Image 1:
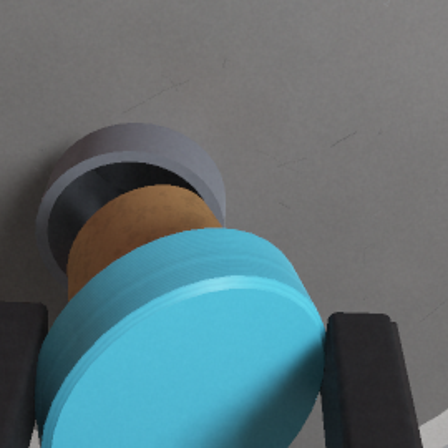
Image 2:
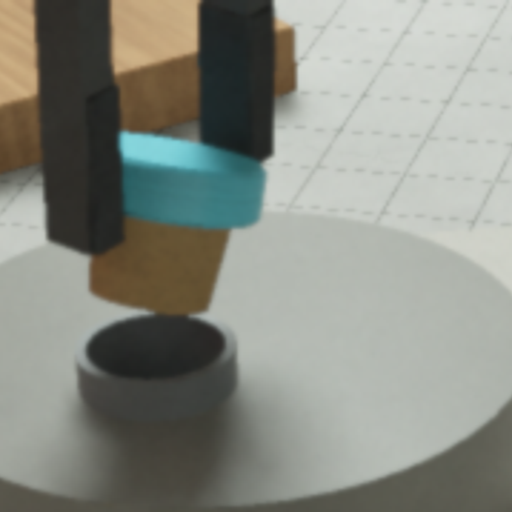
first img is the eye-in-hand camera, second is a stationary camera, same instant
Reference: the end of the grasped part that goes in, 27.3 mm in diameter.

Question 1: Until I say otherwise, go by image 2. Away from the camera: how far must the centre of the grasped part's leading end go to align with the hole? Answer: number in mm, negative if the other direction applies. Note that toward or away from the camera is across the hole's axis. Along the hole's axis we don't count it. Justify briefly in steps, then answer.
Image 2: leading end at (149, 299), hole at (155, 345)
Image 1: leading end at (143, 250), hole at (130, 233)
Let g be the gap along the axis, d the offset away from image 2's camera, and s the offset to the right in image 2
s ≈ -0.5 mm
In image 2 it looks 9.0 mm out along the axis: 0.89 g + 0.46 d = 9.0
In image 1 it looks 2.2 mm out along the axis: 0.65 g - 0.57 d + 0.51 s = 2.2
Solving: g = 7.8 mm, d = 4.5 mm
So: -4.5
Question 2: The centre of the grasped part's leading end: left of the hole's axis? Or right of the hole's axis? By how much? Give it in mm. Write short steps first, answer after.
Leading end at (149, 299), hole at (155, 345)
Gap along the axis ≈ 7.8 mm
Pushed straight in, it lands at (152, 335)
Its miss has a component of 2.8 px left
Scale that way ≈ 5.08 px/mm
Offset = 2.8 / 5.08 = 0.6 mm
So: left, 0.6 mm
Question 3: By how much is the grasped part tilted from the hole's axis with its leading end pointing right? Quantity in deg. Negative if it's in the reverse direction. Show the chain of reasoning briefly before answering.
Leading end at (149, 299)
20 mm back along its center line: (164, 198)
If it were straight, that would be at (141, 205)
The difference has a component of 23.8 px right
At about 5.19 px/mm, that's 23.8 / 5.19 = 4.6 mm
Its tail end leans asin(4.6 / 20) = 13° that way, so its leading end points left
So: -13
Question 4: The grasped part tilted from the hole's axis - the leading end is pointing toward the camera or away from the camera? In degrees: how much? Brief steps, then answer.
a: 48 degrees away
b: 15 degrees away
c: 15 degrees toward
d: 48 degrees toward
If it were straight, the grasped part would be seen about 64° from end-on
It's seen about 79° from end-on
Its tail end leans 79 - 64 = 15° away from the camera, so its leading end points toward the camera
So: c
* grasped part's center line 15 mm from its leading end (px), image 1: (168, 324)
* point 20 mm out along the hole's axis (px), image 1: (112, 330)
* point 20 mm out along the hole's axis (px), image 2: (148, 252)
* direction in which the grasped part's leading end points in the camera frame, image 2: [-0.17, 0.93, 0.32]
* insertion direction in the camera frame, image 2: [0.04, 0.82, 0.57]
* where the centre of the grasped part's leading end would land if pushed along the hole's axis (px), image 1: (149, 216)
